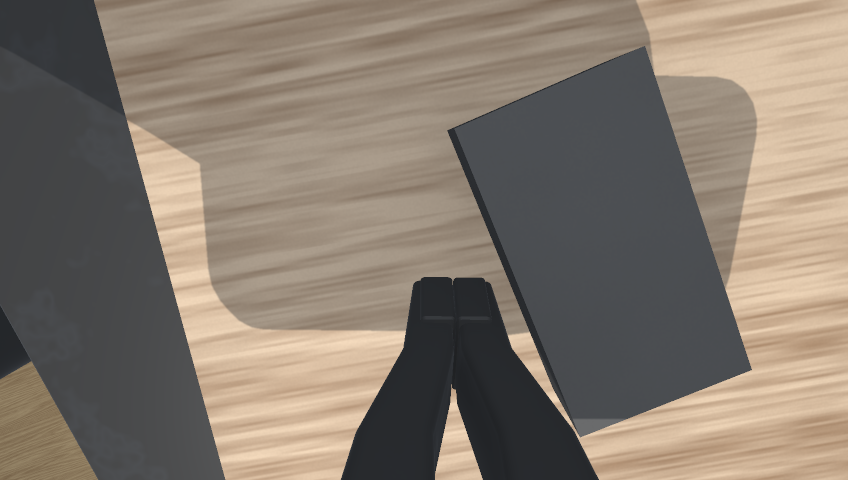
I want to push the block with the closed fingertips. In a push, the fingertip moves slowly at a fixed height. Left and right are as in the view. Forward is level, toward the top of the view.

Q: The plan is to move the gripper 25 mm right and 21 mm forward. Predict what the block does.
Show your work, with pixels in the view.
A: The push goes from [450, 313] to [551, 231].
In the view, it goes mostly right.
The center of mass is at [591, 244]. Projected to the push's height, it's at [604, 251].
The push's line passes above the center of mass.
Pushing right, above the center of mass, turns it clockwise.
Answer: It slides, and turns clockwise by about 25° (seen from above).
